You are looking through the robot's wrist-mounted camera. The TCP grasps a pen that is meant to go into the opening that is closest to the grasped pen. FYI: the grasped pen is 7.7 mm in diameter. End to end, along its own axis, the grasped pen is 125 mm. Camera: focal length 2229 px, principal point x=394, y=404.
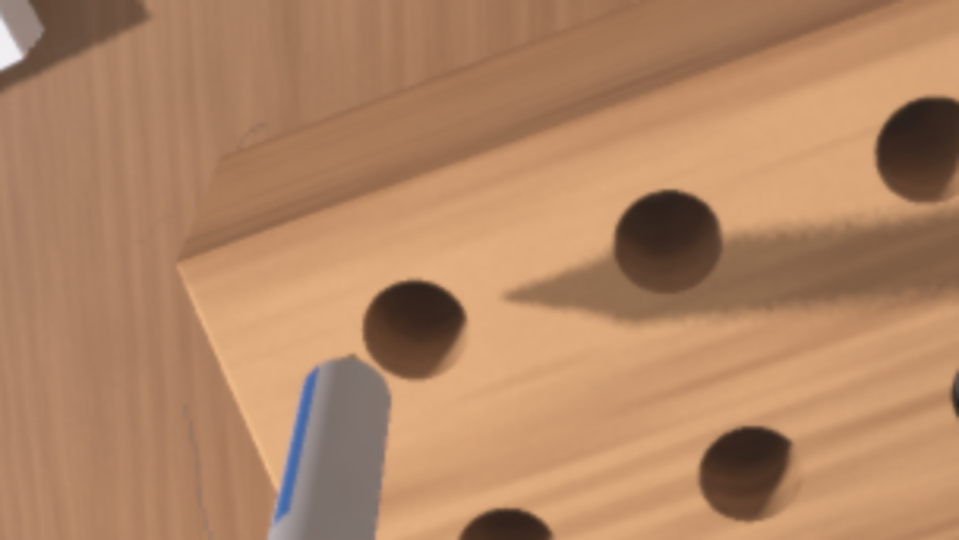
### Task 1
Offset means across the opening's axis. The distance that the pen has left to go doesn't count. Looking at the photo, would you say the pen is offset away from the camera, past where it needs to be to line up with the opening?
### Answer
No
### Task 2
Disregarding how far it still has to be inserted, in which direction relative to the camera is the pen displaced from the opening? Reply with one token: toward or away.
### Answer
toward
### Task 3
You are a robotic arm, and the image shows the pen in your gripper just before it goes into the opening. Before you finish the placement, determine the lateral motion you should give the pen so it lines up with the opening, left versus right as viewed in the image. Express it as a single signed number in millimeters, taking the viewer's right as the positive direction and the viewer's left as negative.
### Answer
+5.3 mm
